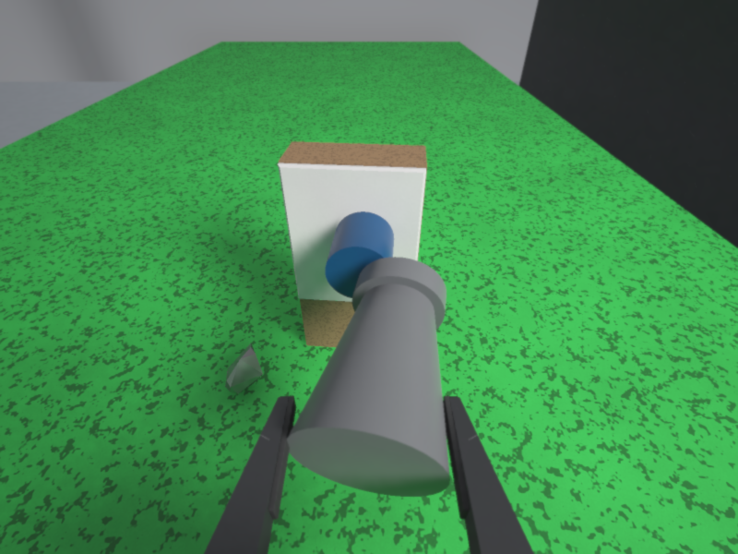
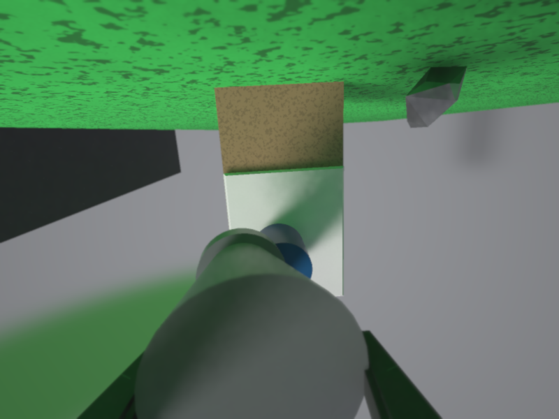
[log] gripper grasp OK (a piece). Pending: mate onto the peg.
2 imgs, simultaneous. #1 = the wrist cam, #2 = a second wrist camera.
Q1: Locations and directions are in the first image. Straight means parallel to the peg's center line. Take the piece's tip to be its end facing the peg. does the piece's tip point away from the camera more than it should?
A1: no
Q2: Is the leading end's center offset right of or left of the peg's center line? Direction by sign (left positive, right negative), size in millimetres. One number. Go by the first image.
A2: -16.9
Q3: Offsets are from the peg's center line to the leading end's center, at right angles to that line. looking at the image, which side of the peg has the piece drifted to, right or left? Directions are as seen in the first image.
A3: right
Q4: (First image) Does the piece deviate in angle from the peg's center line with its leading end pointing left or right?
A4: Right
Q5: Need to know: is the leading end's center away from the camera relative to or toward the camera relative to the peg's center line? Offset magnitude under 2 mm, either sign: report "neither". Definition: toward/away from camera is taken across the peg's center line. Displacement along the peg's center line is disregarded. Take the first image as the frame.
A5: Away
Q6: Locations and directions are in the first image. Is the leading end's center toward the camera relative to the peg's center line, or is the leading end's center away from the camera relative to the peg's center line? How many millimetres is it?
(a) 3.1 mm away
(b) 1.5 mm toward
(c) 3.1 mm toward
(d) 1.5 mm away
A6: a
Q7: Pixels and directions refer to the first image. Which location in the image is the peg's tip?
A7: (358, 274)
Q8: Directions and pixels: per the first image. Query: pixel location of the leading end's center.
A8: (401, 289)
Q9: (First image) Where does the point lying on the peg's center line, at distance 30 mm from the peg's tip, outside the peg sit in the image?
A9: (348, 332)
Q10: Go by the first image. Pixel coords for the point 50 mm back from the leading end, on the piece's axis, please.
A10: (375, 415)
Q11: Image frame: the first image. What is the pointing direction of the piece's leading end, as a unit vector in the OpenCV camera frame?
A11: [0.21, -0.70, 0.69]
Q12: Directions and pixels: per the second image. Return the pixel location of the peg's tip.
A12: (282, 271)
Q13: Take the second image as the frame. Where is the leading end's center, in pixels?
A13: (241, 268)
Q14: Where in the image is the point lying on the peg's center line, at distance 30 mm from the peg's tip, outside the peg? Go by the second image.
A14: (290, 314)
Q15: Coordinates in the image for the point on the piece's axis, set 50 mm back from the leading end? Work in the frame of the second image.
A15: (253, 341)
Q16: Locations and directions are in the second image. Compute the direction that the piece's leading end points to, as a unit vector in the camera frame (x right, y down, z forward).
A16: [-0.18, -0.14, 0.97]
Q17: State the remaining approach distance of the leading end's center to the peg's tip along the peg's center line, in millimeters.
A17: 2.9 mm
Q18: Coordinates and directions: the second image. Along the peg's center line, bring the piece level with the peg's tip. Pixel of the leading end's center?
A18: (241, 265)
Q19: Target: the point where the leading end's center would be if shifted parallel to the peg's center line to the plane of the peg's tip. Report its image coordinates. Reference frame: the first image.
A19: (401, 285)
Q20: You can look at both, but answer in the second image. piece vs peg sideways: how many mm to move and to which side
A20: 16.9 mm, right
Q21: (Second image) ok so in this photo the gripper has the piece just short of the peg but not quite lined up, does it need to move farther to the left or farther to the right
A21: farther to the right
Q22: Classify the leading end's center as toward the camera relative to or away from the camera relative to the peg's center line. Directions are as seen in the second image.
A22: Toward
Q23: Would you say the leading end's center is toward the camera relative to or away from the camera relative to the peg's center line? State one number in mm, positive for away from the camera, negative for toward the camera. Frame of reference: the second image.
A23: -3.3
